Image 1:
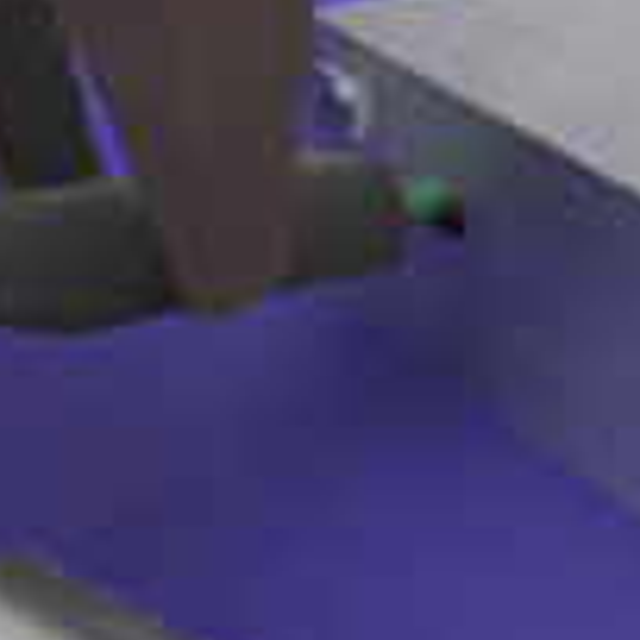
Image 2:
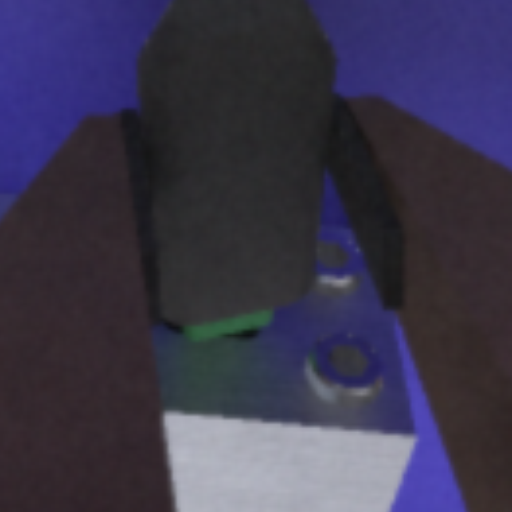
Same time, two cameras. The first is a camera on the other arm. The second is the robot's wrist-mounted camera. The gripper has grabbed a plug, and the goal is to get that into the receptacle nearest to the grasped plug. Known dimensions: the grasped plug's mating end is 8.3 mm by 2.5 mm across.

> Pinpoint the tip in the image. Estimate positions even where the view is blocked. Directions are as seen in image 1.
(412, 195)
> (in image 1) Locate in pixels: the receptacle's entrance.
(431, 206)
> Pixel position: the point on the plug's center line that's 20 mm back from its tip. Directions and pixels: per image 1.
(203, 233)
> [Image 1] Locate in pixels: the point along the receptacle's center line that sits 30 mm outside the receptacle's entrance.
(69, 301)
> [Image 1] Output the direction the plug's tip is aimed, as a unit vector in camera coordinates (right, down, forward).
[0.78, -0.10, 0.61]
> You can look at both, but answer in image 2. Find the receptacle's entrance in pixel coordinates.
(211, 321)
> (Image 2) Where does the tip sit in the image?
(227, 322)
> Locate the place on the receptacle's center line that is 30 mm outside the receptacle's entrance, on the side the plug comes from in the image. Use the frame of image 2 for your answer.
(269, 66)
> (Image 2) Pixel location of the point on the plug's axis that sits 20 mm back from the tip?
(232, 184)
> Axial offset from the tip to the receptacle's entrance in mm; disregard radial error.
0.8 mm
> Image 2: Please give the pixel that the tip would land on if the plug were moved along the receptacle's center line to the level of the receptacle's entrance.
(225, 328)
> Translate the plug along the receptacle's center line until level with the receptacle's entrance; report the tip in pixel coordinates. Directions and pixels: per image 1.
(421, 192)
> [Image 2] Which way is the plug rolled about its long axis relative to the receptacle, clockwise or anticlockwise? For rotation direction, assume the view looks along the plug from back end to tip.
anticlockwise
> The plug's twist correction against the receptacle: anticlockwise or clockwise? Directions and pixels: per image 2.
The twist correction is clockwise.
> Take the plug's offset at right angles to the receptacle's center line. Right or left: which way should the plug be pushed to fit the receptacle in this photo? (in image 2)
It should be pushed to the left.
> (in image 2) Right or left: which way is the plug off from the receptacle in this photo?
It's off to the right.
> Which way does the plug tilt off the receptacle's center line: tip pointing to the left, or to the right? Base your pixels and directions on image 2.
right
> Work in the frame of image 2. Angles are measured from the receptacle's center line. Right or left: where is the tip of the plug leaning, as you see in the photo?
right
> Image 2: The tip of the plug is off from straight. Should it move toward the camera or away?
toward
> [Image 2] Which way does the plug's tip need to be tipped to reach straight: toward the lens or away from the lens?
Toward the lens, by 10°.
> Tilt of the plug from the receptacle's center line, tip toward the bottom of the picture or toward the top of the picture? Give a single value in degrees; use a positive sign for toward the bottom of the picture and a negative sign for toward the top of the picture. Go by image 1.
3
